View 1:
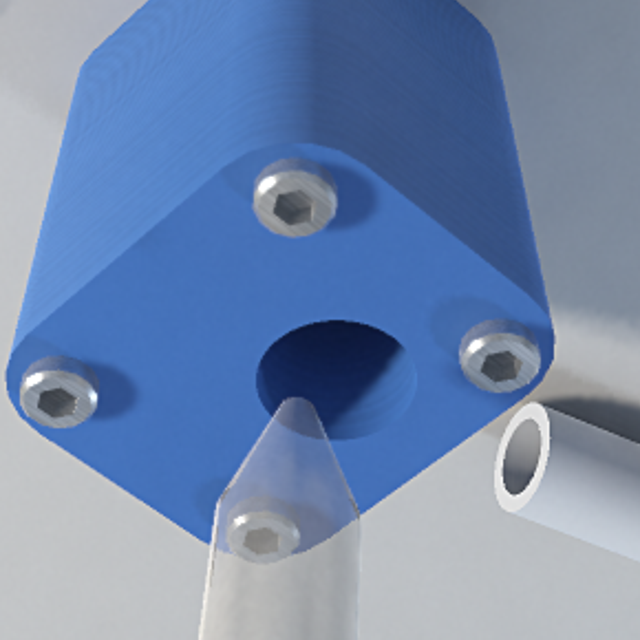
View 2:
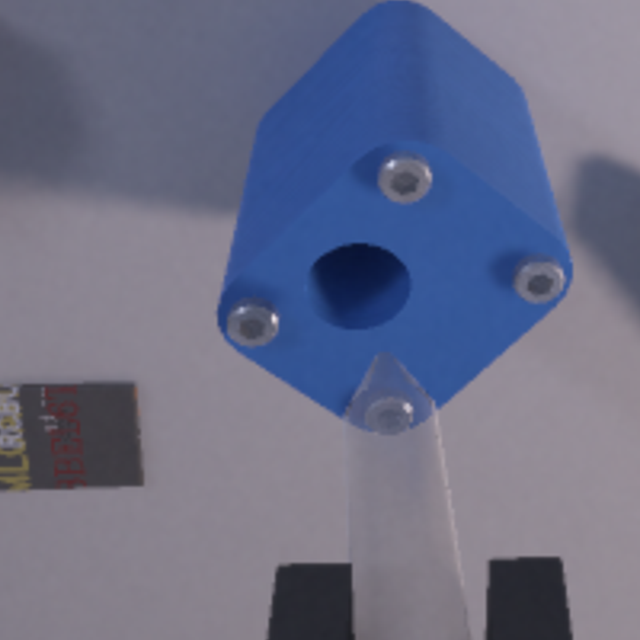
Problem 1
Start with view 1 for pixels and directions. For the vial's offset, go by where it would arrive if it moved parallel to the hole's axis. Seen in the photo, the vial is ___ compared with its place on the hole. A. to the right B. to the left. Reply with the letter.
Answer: B
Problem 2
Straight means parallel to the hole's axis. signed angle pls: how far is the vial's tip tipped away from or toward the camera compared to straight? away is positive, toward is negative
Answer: -4°
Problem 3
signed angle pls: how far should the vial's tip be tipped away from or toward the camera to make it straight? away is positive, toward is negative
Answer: +4°
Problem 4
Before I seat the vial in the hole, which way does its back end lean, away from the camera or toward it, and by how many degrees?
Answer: Away from the camera, by 4 degrees.
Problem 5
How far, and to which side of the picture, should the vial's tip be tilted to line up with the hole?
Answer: 4° to the left
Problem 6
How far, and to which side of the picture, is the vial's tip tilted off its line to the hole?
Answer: 4° to the right
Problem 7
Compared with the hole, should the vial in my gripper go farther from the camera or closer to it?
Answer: It should go farther from the camera.
